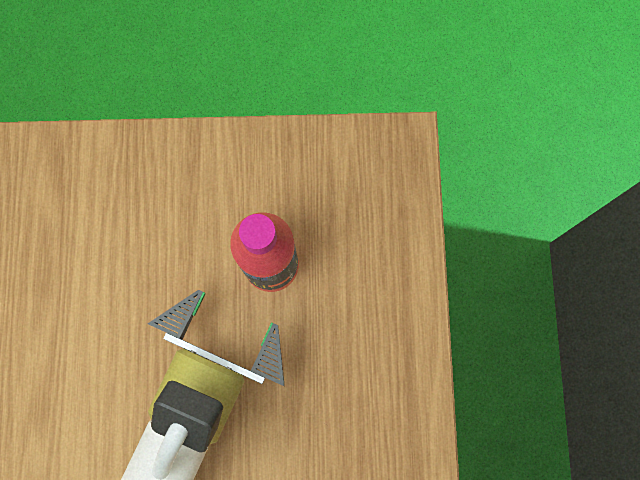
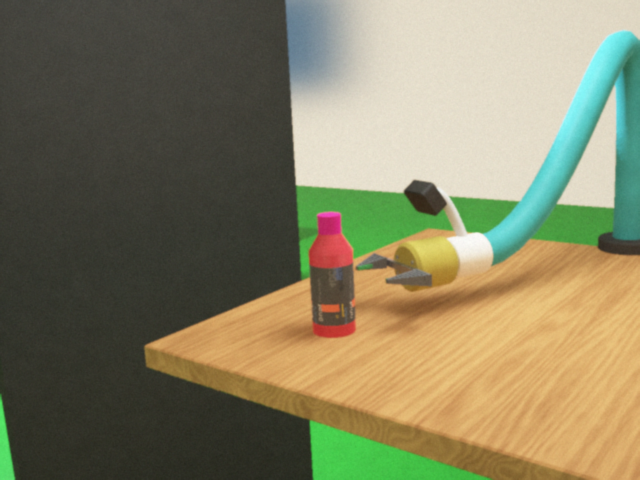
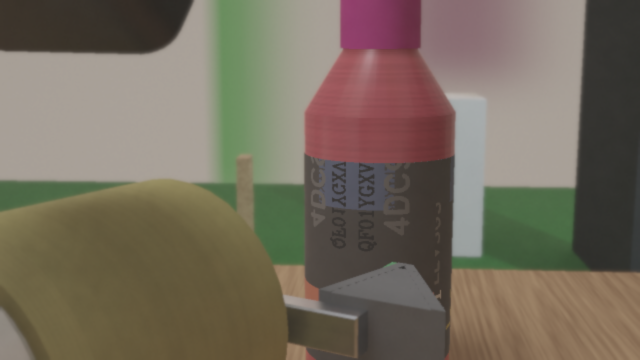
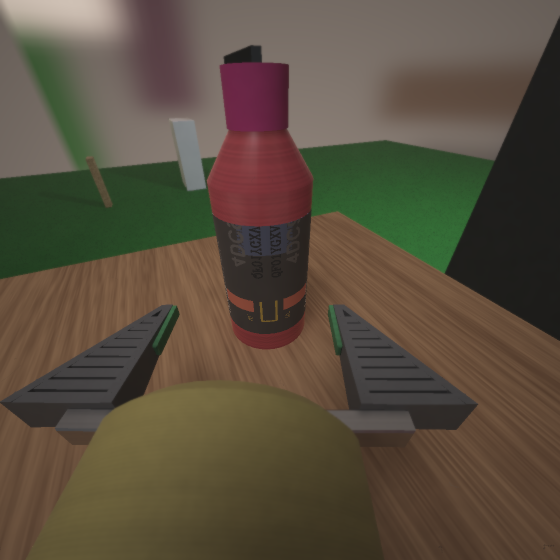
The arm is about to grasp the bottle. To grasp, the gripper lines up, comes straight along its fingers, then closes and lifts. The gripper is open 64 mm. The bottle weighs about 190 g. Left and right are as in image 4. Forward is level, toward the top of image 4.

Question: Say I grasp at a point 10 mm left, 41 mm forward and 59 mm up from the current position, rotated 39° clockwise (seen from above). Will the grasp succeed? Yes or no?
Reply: No

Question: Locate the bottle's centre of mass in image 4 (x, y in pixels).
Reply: (264, 247)
